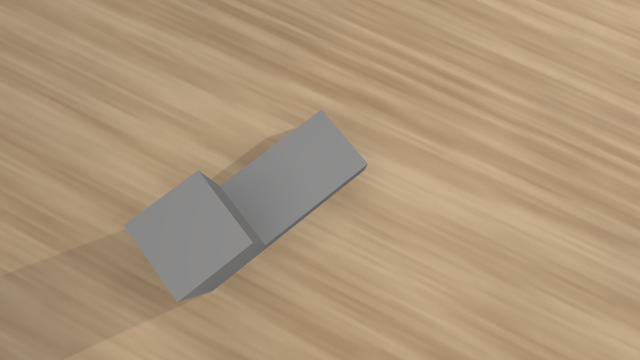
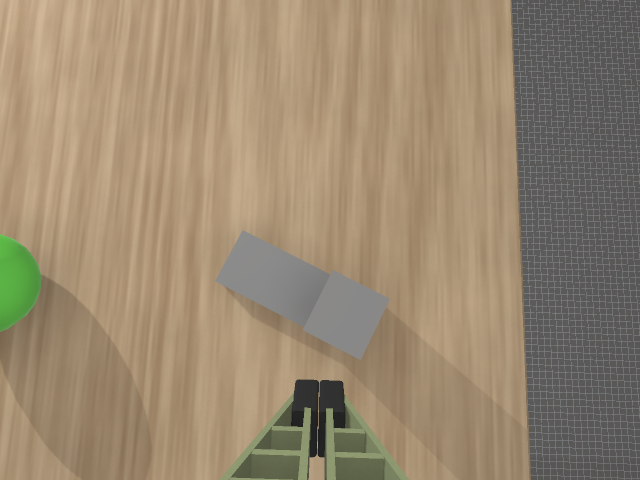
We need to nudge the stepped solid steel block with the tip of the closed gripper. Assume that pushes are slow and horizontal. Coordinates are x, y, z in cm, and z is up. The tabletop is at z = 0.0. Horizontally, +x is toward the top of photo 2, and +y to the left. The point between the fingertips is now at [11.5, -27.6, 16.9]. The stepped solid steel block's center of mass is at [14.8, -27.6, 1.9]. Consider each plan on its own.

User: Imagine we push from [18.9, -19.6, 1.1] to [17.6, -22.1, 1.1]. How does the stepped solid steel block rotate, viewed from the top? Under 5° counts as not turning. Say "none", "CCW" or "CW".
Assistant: none

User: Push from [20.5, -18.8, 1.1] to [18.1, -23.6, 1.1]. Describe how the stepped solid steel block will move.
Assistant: It slides along with almost no turn.

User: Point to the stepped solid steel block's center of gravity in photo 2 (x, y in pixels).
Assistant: [318, 301]
